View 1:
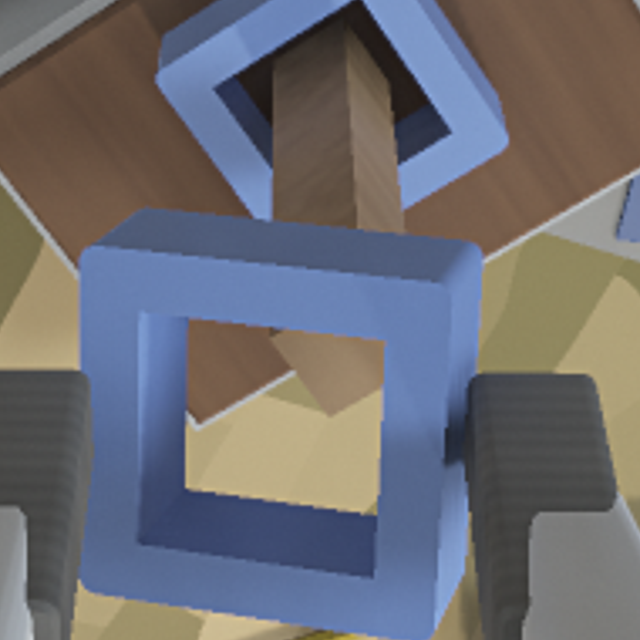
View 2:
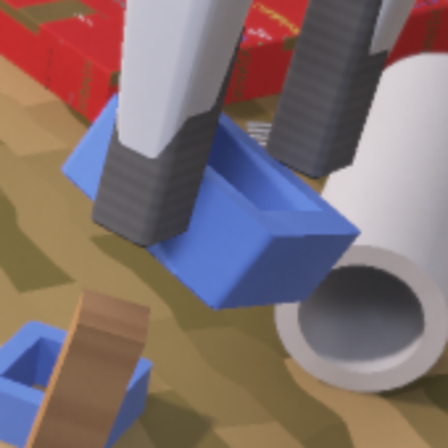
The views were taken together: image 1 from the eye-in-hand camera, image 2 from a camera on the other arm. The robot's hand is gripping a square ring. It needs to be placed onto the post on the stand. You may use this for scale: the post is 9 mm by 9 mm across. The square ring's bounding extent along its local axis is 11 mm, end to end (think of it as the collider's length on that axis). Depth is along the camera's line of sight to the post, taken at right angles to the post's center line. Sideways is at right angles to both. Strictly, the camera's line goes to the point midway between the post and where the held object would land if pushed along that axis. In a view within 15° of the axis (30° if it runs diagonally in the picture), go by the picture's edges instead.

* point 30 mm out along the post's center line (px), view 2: (192, 113)

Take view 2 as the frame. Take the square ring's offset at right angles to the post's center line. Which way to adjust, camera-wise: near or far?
Near.

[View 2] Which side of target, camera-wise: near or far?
Far.
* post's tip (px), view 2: (114, 315)
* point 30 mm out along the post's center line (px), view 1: (355, 552)
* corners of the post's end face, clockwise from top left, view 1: (269, 338), (361, 284), (420, 365), (329, 418)
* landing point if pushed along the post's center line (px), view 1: (298, 317)
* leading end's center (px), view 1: (299, 394)
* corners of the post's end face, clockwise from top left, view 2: (83, 287), (150, 307), (145, 343), (77, 322)
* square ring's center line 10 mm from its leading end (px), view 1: (262, 438)

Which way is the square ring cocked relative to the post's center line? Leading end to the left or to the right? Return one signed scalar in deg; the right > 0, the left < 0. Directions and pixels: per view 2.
-15
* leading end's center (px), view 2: (184, 237)
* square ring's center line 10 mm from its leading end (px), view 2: (232, 174)

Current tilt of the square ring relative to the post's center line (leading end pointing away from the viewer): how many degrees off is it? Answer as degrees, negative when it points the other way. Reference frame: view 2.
-10
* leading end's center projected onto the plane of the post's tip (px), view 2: (150, 320)

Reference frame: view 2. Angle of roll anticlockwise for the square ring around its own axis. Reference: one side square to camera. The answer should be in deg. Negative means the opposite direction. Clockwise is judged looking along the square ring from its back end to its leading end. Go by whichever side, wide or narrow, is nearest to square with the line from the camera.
-21

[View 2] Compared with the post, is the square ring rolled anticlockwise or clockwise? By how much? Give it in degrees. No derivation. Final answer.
34 degrees clockwise
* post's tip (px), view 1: (345, 352)

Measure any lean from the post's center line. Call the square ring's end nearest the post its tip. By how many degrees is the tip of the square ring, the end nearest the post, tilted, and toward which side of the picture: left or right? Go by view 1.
15° to the right

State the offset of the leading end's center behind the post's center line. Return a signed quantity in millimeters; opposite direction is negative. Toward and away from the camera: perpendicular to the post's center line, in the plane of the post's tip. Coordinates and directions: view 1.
-3.3

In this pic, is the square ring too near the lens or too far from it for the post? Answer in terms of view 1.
Too near
